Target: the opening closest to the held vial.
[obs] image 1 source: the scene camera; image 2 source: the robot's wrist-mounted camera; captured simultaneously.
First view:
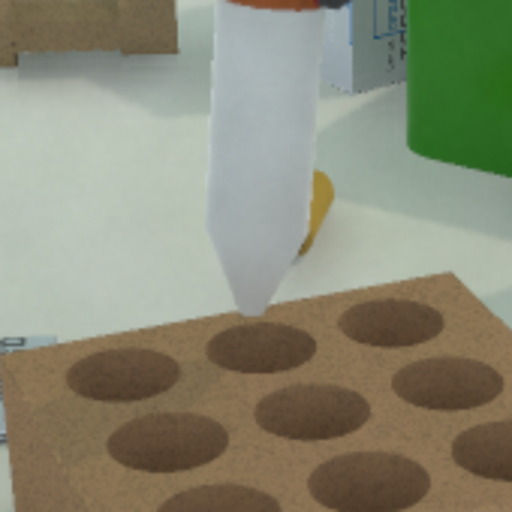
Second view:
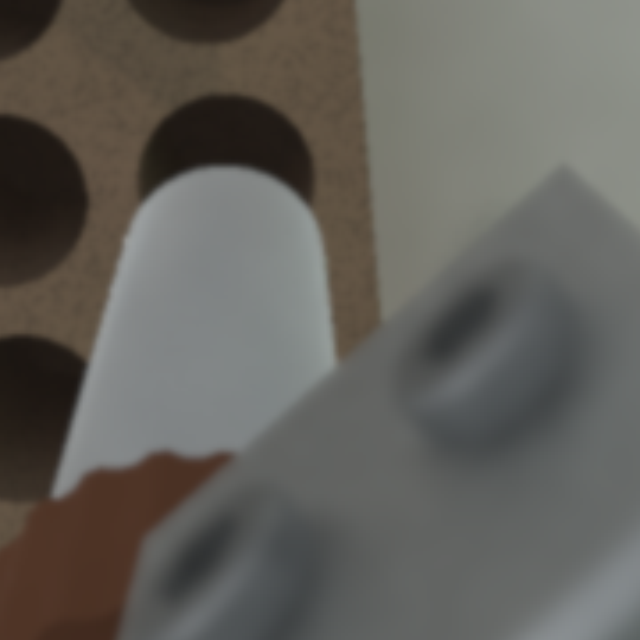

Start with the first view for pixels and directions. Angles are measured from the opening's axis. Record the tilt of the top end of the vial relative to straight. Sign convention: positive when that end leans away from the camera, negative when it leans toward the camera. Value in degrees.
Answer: 2°
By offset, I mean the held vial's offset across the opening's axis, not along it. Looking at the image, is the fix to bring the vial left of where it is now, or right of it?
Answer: The fix is to bring it right.
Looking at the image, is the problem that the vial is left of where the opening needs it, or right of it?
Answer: It's left of it.
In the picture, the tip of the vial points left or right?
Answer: left
